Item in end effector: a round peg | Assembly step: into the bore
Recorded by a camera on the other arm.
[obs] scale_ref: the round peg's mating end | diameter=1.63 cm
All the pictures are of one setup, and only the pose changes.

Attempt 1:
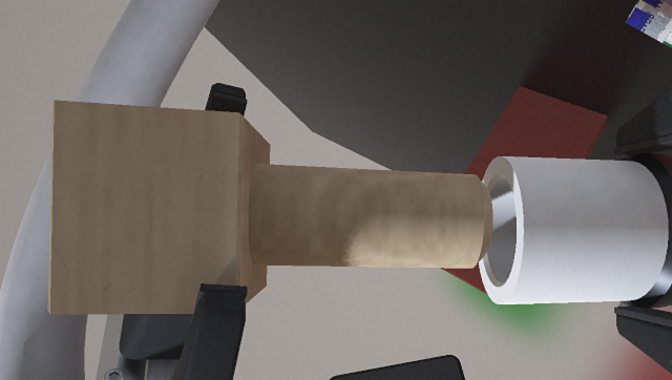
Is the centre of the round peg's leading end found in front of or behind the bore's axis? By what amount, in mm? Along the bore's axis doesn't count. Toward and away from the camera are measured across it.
0.9 mm in front
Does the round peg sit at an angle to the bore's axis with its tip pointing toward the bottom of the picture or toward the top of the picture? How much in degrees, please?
1° down
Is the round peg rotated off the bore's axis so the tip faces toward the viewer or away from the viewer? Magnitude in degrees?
2° toward
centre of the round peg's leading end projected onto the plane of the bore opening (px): [498, 221]
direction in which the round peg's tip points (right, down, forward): [0.98, 0.03, 0.20]
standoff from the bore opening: 2.8 mm

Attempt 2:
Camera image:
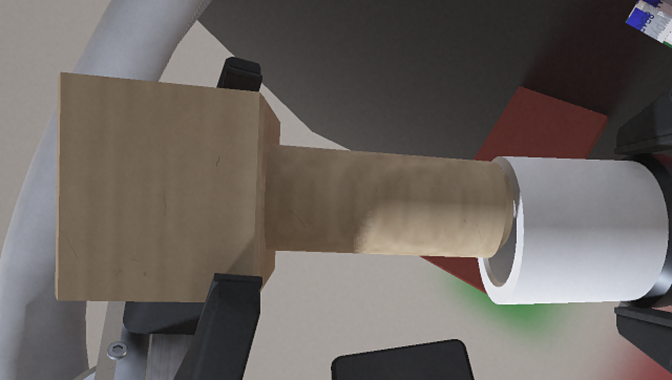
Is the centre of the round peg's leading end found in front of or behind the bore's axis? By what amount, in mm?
3.5 mm in front
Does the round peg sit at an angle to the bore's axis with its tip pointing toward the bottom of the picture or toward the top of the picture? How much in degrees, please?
2° down
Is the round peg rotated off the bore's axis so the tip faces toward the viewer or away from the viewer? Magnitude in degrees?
0°
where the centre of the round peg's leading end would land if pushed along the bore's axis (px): [503, 210]
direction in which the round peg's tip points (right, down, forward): [0.97, 0.04, 0.23]
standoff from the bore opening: 0.4 mm

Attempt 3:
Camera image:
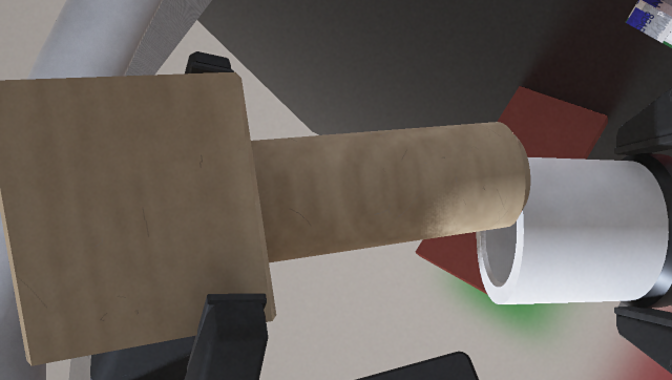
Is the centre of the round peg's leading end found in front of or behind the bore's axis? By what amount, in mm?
10.3 mm in front
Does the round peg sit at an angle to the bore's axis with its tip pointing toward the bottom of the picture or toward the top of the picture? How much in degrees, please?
8° up
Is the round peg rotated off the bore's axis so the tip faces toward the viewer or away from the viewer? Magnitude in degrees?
7° away
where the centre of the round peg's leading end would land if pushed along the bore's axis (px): [518, 174]
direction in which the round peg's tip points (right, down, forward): [0.93, -0.14, 0.33]
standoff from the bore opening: 1.3 mm

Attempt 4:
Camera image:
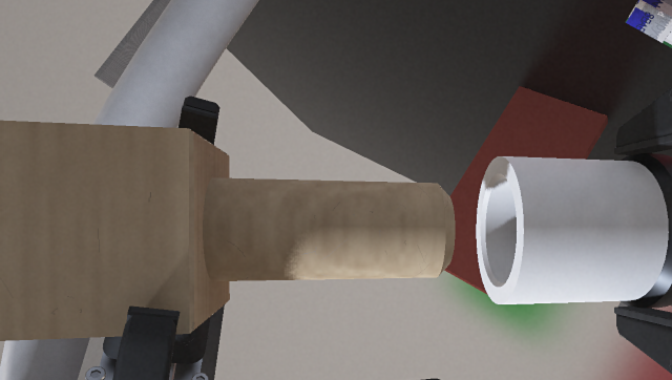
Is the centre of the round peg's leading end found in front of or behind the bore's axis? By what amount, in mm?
0.0 mm
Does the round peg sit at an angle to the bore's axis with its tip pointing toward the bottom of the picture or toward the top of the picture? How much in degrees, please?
0°
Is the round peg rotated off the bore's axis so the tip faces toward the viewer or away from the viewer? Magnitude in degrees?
0°
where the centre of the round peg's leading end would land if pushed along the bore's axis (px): [496, 230]
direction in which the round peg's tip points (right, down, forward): [0.97, 0.00, 0.23]
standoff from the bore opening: 9.1 mm

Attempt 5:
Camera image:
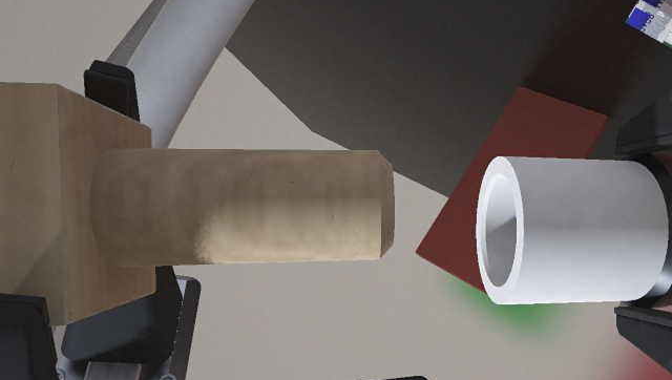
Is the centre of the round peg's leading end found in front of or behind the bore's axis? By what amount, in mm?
9.6 mm in front
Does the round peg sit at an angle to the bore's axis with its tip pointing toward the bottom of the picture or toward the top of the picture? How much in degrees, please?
1° up
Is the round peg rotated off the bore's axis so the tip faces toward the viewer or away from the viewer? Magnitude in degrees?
3° toward
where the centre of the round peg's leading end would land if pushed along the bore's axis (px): [516, 206]
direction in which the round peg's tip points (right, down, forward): [0.98, -0.02, 0.18]
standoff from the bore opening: 19.9 mm
